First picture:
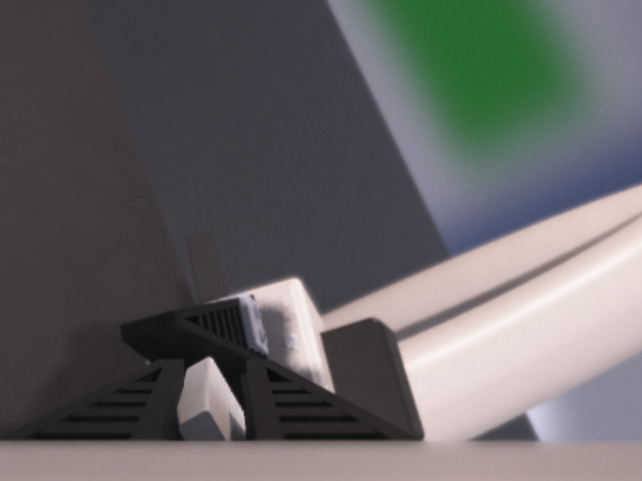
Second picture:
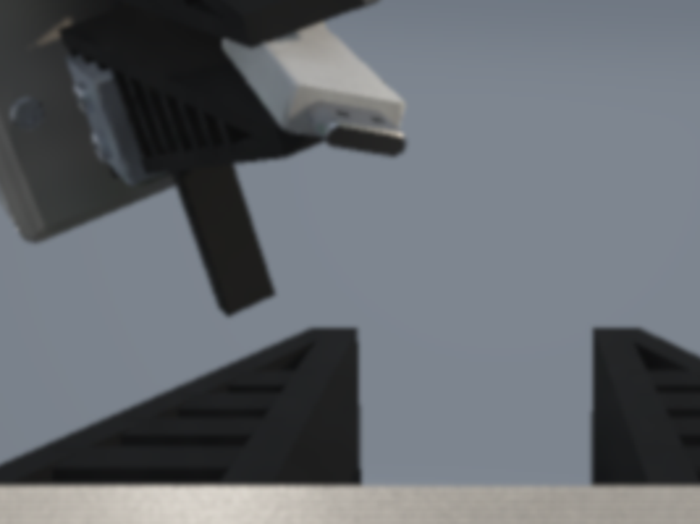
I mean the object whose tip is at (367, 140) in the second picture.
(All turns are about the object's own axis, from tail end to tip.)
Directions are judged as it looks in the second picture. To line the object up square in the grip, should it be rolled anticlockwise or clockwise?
Anticlockwise
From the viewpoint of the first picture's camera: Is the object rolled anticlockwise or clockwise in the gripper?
Anticlockwise
